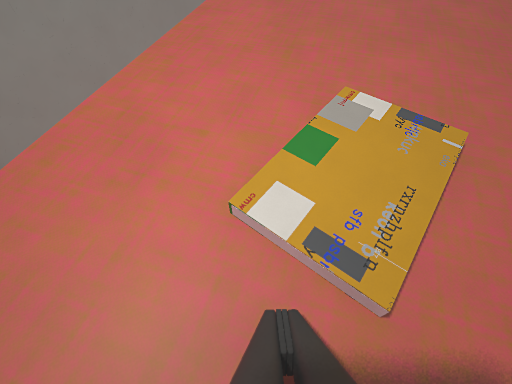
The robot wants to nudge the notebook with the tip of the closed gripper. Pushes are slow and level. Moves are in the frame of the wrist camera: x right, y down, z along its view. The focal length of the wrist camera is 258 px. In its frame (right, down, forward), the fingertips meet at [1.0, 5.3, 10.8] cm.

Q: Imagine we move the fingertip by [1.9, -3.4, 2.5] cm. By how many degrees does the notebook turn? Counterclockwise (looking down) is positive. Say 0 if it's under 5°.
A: 0

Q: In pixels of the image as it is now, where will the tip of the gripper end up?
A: [313, 228]
